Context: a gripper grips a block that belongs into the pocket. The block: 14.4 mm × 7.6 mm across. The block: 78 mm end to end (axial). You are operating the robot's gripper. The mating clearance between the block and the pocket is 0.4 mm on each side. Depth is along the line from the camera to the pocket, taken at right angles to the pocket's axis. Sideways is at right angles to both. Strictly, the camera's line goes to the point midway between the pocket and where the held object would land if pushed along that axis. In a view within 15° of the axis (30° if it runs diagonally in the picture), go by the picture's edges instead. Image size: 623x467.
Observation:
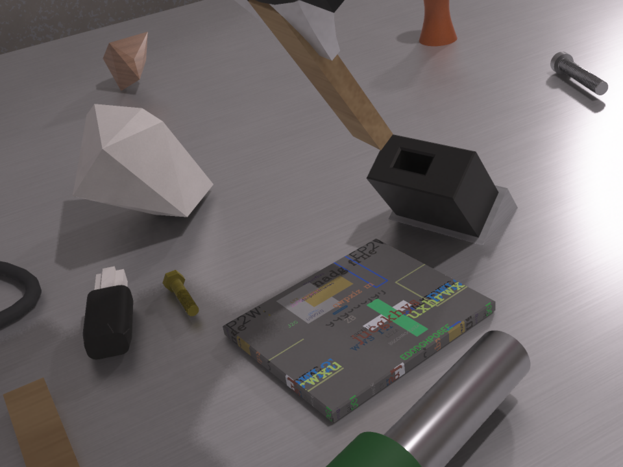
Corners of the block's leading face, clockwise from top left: (365, 120), (393, 134), (381, 150), (353, 136)
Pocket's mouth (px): (412, 161)
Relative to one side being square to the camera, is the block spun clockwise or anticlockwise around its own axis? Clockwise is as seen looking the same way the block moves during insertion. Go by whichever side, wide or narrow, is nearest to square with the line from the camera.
Anticlockwise
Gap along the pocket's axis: 32.1 mm
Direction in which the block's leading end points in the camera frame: [0.44, 0.42, 0.79]
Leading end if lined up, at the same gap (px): (382, 118)
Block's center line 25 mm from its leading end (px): (345, 98)
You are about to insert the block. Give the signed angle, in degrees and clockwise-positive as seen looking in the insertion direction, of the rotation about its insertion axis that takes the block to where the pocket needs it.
-13°
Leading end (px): (373, 135)
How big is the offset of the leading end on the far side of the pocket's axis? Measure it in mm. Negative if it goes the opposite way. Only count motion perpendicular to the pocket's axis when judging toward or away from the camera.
-3.8
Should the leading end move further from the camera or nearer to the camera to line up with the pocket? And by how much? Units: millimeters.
3.8 mm further
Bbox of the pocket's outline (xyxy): [391, 148, 432, 173]
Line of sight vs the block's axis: 40°
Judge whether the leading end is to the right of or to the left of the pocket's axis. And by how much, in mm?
6.4 mm left
